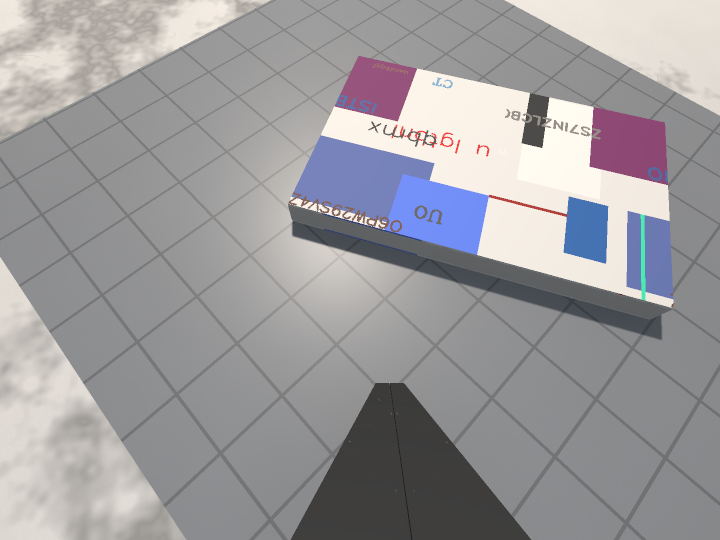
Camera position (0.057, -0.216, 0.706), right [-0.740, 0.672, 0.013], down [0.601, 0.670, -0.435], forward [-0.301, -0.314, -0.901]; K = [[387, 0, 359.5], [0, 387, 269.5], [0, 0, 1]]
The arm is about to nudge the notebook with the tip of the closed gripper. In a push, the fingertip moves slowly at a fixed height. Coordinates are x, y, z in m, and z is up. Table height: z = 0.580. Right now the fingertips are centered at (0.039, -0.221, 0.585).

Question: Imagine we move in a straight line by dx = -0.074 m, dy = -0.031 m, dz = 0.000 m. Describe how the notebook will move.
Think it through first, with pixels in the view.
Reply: The push goes from (388, 398) to (472, 198).
In the view, it goes mostly up.
The center of mass is at (484, 170).
The push's line passes through the center of mass.
Pushing up, through the center of mass, slides it with almost no turn.
Answer: It slides along with almost no turn.

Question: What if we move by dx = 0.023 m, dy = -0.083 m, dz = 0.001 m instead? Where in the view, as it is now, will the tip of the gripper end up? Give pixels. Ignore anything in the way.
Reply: (174, 258)
